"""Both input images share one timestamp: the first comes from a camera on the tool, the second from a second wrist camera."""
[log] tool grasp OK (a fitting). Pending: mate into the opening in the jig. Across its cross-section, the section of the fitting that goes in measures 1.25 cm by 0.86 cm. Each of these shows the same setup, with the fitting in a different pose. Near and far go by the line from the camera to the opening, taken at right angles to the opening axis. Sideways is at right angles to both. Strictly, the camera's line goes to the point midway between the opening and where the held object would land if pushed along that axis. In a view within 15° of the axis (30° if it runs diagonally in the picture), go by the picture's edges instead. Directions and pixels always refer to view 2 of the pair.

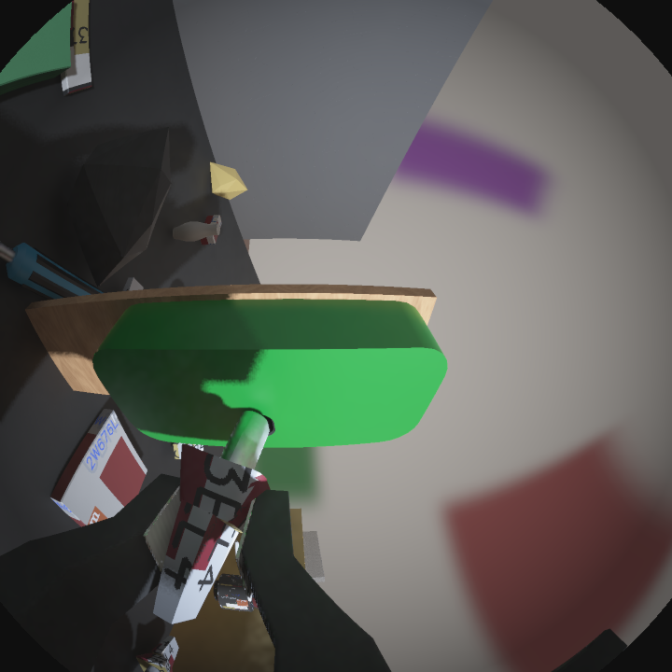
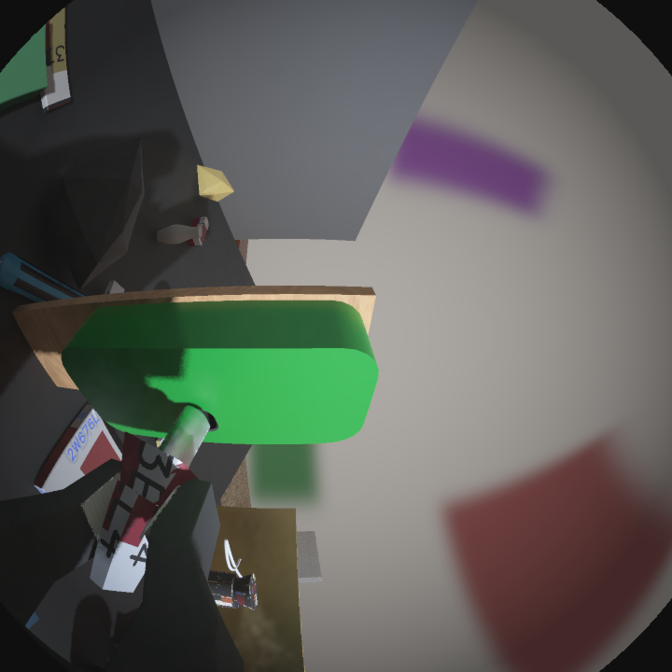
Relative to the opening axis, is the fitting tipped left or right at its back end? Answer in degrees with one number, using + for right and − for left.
-16
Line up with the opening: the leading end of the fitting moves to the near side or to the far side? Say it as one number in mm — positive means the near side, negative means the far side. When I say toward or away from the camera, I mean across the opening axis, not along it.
-4
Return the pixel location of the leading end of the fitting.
(197, 417)
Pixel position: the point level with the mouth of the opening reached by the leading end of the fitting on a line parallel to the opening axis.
(198, 413)
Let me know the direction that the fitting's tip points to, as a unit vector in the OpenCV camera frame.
[0.20, -0.60, 0.77]

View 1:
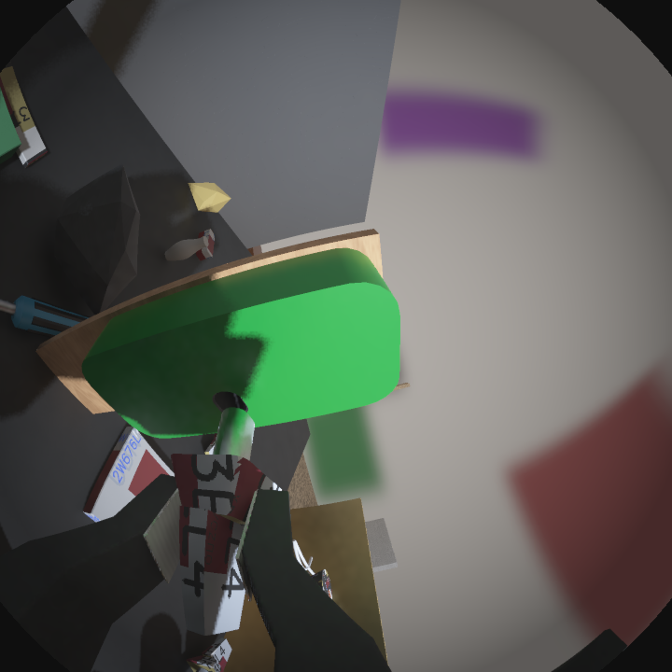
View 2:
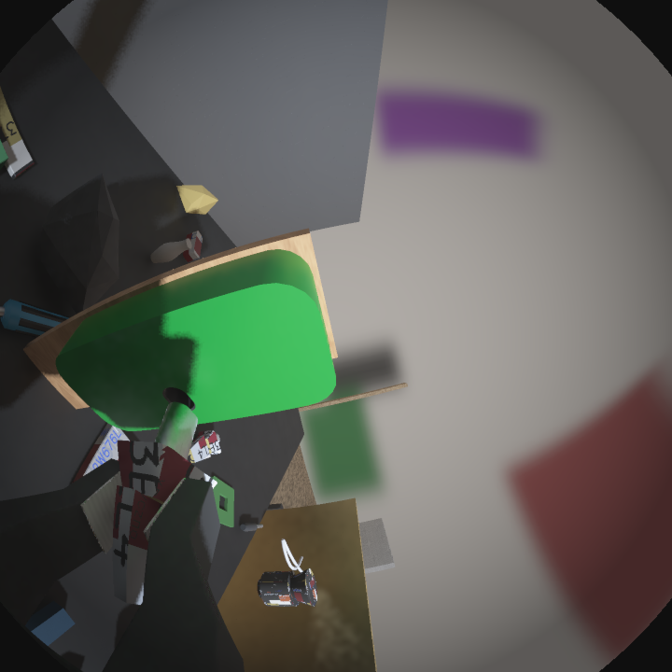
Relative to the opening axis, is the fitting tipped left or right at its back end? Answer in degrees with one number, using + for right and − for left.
-5
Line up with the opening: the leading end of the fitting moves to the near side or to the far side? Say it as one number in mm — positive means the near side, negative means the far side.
-3
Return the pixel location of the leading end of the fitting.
(183, 412)
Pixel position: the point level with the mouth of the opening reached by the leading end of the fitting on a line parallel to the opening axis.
(187, 397)
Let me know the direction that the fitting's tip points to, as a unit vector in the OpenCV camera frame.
[-0.05, -0.64, 0.77]

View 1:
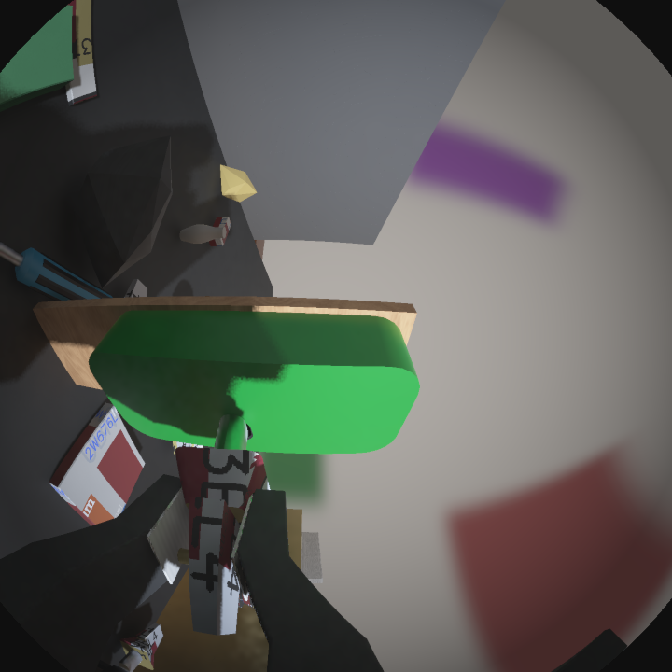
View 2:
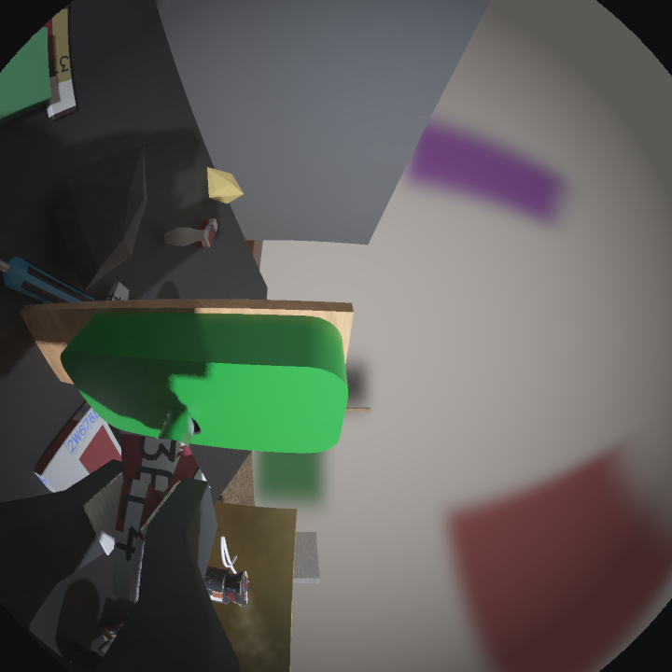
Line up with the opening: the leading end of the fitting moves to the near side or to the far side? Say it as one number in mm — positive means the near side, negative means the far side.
-4
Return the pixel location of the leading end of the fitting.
(181, 420)
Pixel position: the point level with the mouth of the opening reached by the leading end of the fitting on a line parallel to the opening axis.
(182, 417)
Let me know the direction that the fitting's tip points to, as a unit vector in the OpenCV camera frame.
[-0.14, -0.50, 0.86]

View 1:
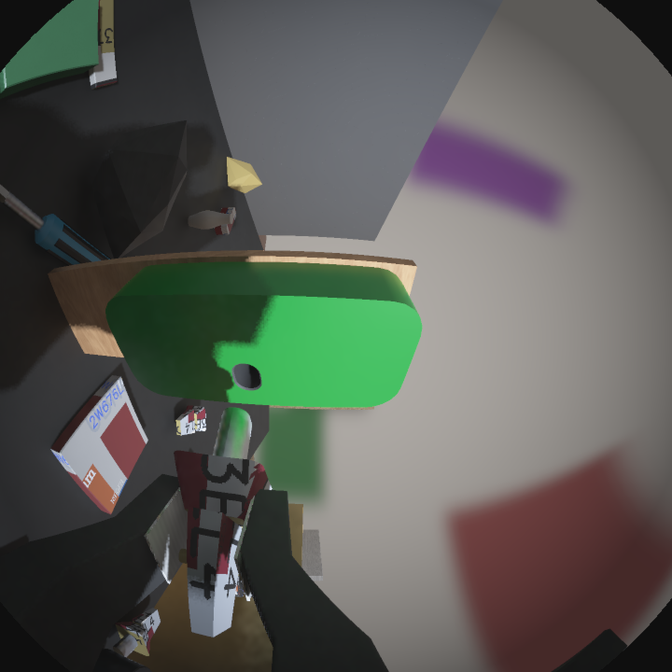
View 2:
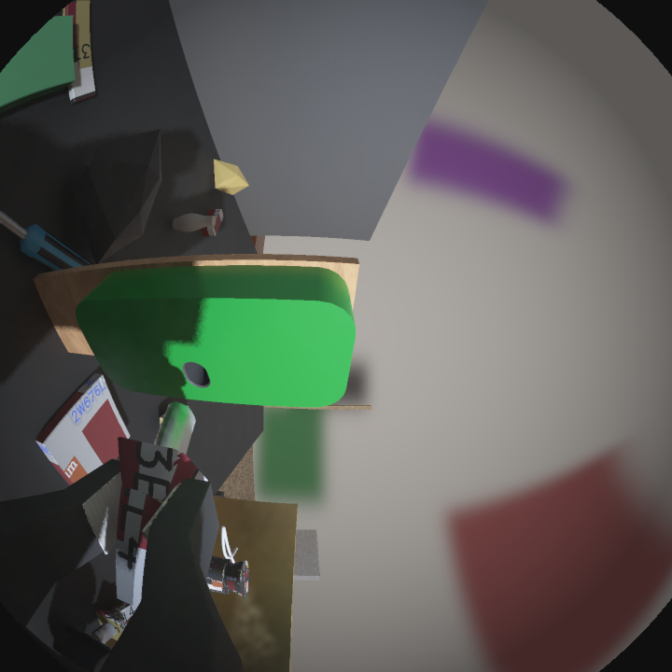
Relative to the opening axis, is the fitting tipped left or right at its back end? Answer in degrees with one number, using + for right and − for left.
0
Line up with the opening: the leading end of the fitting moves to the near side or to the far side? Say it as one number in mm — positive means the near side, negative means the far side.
0
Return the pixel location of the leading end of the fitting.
(182, 412)
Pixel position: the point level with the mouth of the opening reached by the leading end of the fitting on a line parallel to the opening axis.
(196, 375)
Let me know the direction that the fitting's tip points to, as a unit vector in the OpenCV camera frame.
[-0.05, -0.64, 0.77]

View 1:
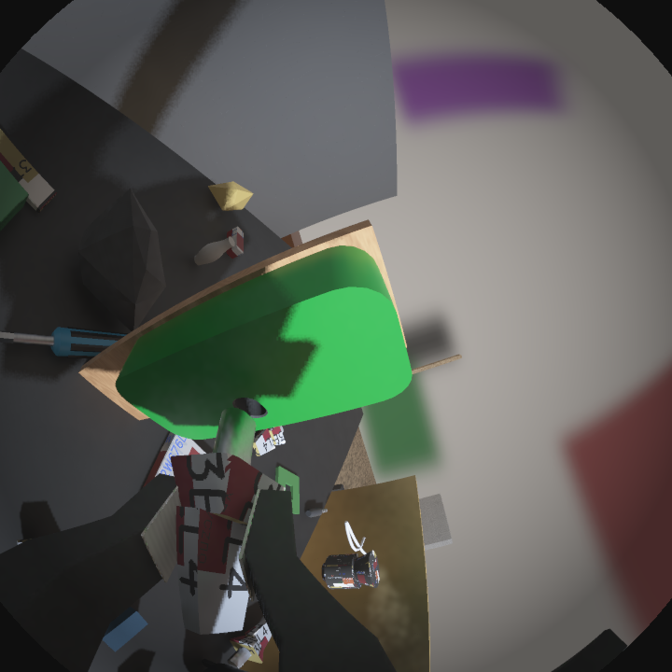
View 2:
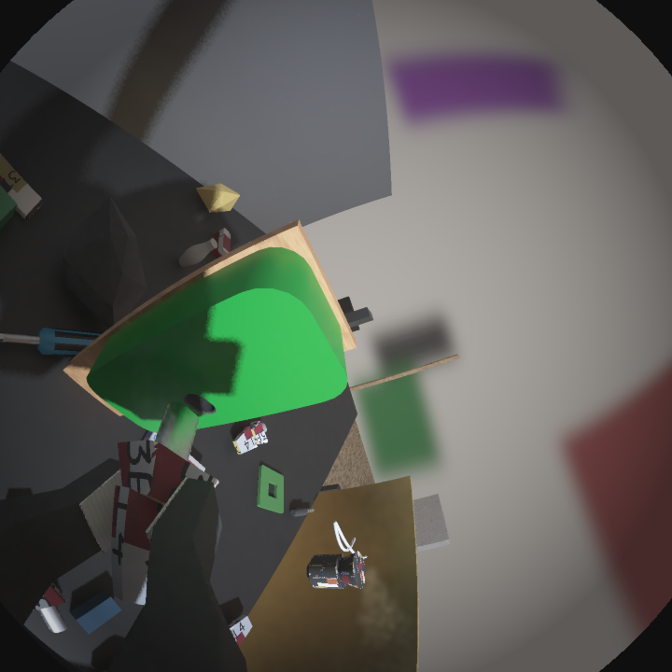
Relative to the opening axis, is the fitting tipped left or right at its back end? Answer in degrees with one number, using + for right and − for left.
-3
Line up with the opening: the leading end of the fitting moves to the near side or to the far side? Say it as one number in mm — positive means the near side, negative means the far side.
-7
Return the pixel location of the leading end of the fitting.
(183, 412)
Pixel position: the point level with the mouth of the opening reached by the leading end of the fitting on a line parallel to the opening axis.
(189, 391)
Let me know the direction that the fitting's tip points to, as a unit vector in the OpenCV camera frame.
[-0.05, -0.64, 0.77]

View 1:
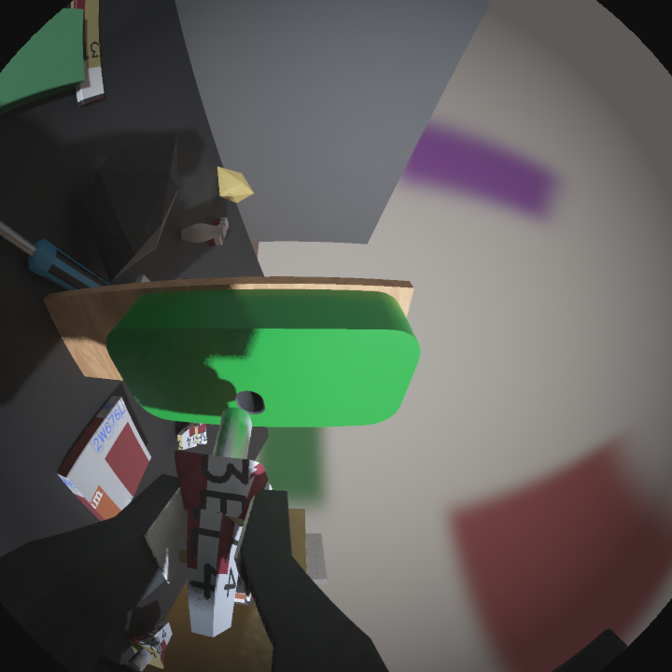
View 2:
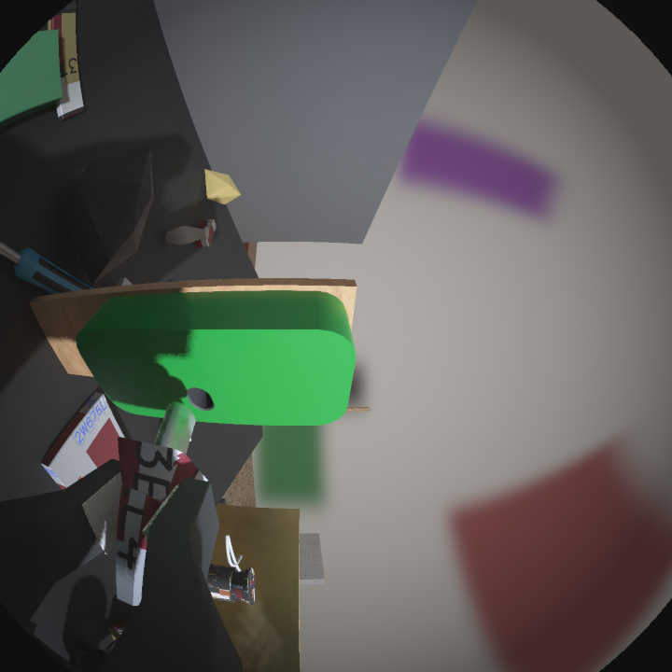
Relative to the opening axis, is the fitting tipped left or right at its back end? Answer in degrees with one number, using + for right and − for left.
-1
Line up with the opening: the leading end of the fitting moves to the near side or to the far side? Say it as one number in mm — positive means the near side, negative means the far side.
-6
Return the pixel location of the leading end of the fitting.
(182, 412)
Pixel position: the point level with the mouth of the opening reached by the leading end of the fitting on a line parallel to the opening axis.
(191, 386)
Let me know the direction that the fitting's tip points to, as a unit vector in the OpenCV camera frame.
[-0.05, -0.64, 0.77]
